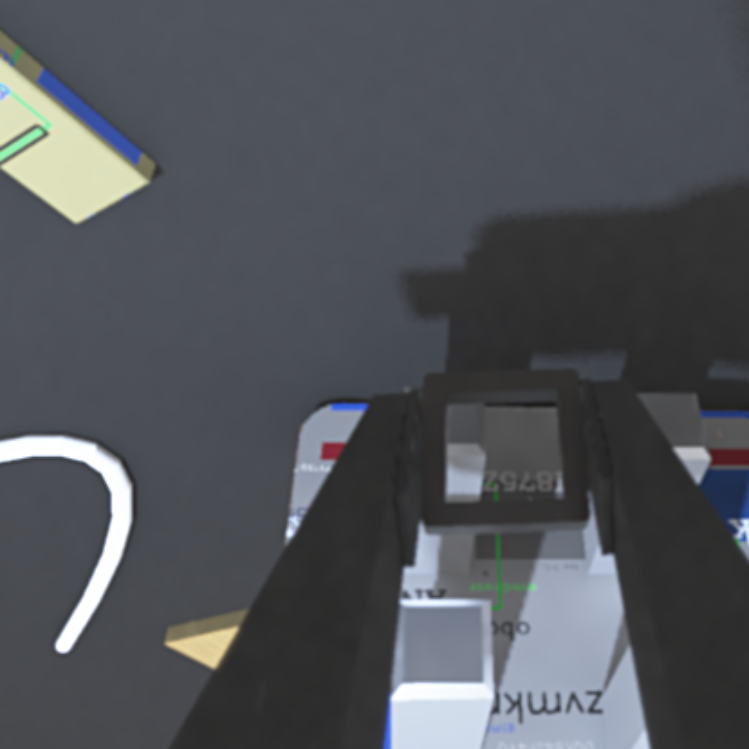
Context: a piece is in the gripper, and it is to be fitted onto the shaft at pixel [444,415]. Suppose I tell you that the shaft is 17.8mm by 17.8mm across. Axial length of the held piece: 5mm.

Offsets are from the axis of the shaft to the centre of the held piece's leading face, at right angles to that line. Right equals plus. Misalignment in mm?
12.4 mm
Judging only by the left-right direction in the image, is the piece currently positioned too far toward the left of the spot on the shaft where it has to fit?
No
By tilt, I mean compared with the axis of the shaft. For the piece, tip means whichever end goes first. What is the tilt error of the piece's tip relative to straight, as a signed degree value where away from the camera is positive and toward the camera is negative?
+12°
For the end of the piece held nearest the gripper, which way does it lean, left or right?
left
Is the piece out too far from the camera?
No
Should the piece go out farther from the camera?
Yes
